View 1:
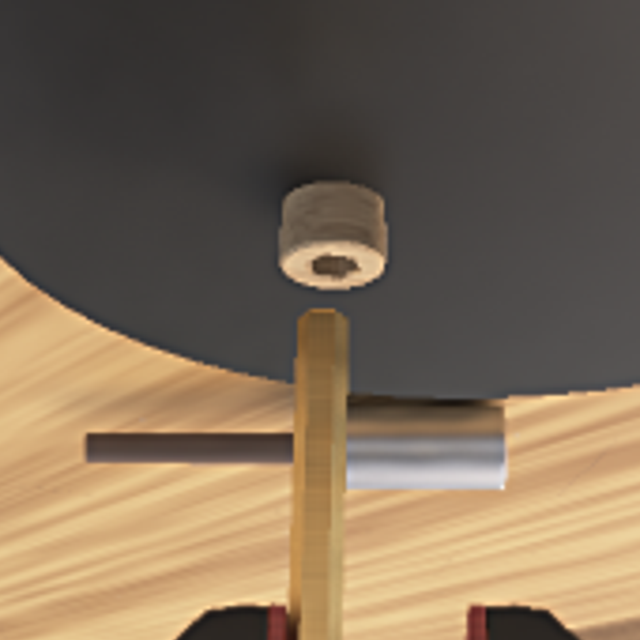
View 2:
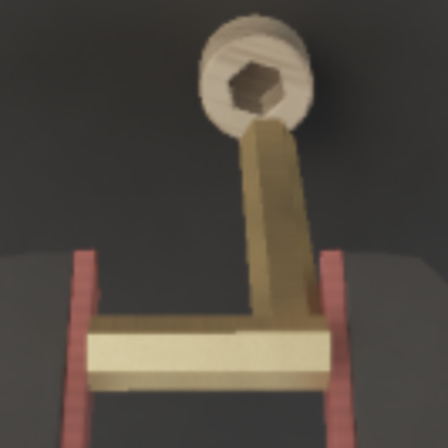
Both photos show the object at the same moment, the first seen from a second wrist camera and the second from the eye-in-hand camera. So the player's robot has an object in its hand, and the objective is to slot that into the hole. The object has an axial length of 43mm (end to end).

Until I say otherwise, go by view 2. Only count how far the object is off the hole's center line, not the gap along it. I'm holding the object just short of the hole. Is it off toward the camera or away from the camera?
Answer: It's off away from the camera.
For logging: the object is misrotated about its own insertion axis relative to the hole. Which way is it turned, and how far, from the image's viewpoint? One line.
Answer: counterclockwise 18 degrees
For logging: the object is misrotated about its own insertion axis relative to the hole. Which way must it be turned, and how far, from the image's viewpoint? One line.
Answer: clockwise 18 degrees
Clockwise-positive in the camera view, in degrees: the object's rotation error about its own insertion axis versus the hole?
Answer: -18°
